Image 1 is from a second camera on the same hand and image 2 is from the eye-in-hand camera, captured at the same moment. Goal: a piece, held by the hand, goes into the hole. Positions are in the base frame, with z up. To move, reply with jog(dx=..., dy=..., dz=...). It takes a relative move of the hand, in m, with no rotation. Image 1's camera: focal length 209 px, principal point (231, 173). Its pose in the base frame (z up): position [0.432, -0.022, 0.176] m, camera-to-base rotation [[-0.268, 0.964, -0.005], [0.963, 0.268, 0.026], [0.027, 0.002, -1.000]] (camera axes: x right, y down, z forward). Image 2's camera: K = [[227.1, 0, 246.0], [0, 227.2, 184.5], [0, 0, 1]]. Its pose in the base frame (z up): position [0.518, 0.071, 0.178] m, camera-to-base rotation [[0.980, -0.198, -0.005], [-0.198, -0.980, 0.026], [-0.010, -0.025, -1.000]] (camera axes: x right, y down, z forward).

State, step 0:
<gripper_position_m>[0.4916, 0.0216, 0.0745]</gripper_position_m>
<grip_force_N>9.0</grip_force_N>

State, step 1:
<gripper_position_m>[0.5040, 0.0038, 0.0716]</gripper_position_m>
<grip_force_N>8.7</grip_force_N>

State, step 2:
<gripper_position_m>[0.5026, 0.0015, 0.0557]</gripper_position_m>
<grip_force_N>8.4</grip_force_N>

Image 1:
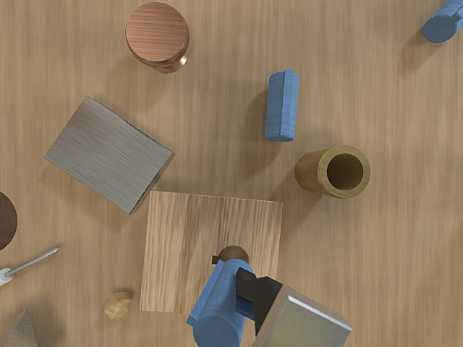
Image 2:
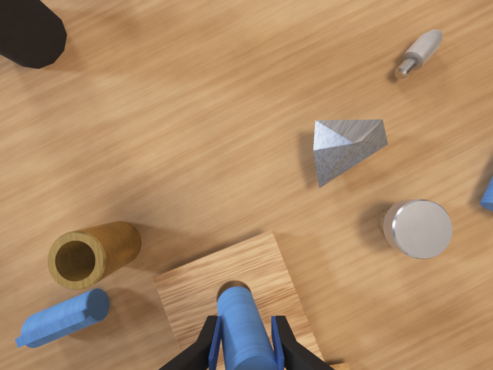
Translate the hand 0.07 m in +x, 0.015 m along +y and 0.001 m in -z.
jog(dx=0.0700, dy=0.0150, dz=-0.0010)
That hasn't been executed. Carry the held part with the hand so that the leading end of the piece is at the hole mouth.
jog(dx=-0.0016, dy=-0.0032, dz=-0.0128)
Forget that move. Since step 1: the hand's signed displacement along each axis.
[-0.0014, -0.0023, -0.0159]
